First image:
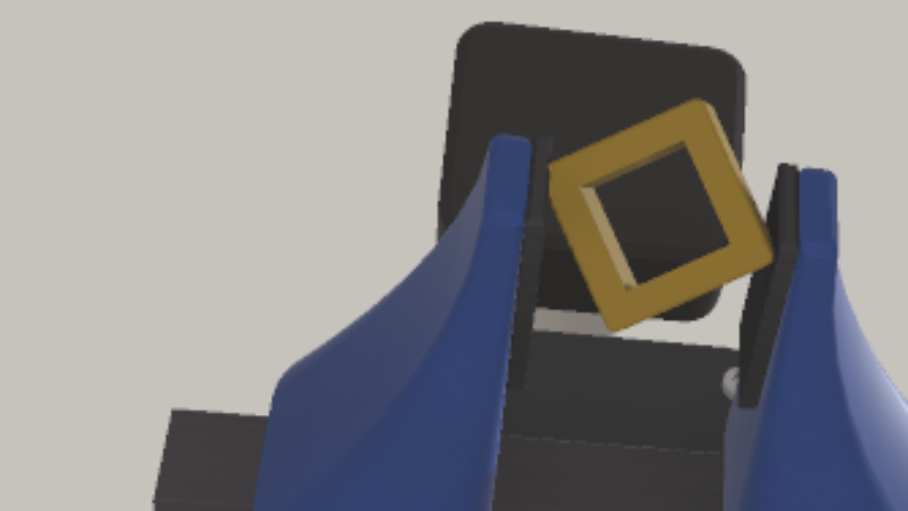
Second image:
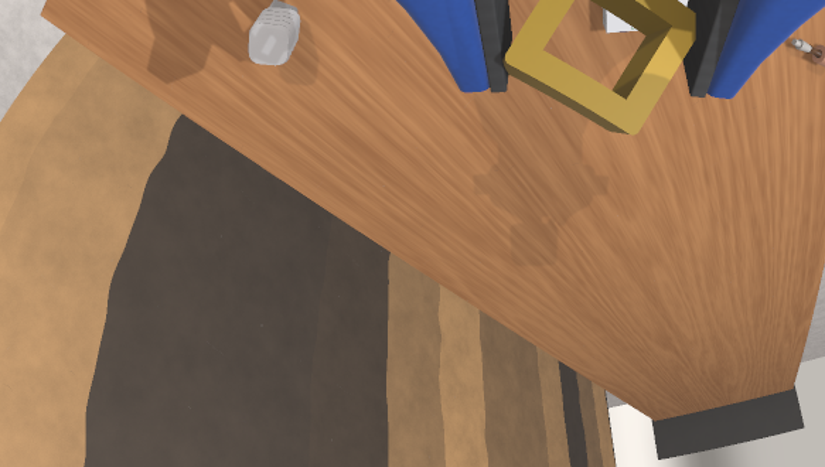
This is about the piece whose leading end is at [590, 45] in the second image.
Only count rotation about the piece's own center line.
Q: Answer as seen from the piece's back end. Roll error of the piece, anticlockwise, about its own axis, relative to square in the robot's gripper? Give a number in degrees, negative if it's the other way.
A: -30

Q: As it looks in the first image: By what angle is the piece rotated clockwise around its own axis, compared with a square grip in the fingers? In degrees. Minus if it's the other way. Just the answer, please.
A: -30
